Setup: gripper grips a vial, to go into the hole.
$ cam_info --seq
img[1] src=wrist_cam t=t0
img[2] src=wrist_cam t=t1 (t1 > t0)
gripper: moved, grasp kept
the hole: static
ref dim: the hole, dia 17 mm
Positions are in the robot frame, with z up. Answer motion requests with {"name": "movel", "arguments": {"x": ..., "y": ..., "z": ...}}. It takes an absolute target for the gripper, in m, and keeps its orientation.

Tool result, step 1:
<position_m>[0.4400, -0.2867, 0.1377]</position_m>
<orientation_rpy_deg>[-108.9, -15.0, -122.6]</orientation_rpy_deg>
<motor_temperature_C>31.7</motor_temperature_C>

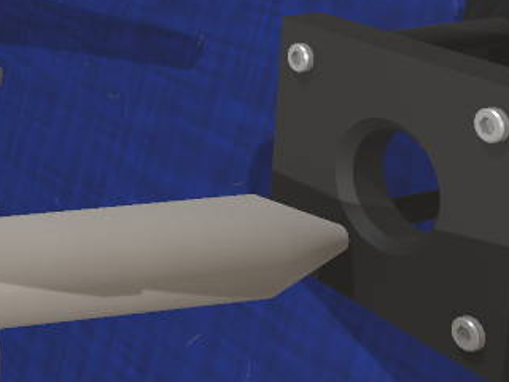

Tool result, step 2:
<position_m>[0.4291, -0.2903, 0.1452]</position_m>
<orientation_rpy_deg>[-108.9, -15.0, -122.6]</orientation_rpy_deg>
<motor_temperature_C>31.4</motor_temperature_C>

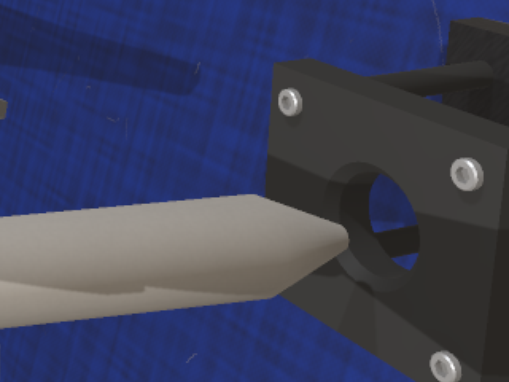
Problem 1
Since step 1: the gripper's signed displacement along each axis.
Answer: [-0.0109, -0.0036, 0.0075]

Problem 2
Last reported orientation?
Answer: [-108.9, -15.0, -122.6]
